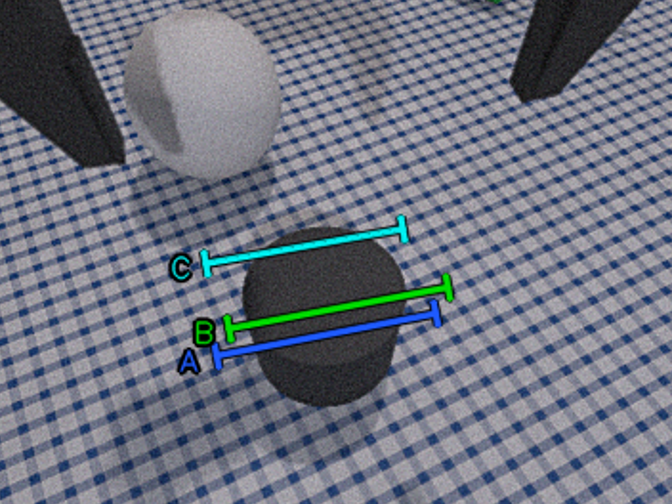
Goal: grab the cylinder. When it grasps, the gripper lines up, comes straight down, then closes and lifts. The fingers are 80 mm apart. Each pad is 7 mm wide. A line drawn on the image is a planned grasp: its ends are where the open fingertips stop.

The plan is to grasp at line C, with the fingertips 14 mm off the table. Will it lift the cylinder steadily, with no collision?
No
